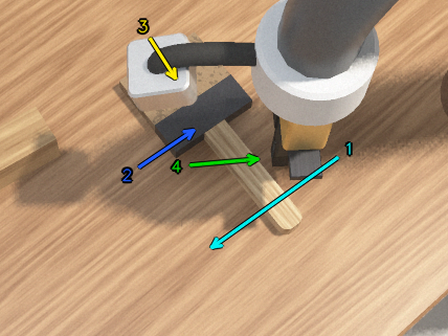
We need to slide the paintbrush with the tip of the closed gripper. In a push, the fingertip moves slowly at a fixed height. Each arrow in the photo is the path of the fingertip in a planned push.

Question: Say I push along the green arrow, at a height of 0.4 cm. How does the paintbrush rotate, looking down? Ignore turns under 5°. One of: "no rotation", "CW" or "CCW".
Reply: CCW

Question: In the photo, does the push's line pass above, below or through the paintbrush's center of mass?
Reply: Below it

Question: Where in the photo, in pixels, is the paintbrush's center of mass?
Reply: [206, 119]

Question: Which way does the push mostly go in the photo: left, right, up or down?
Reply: right

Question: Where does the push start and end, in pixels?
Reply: From [190, 165] to [257, 159]
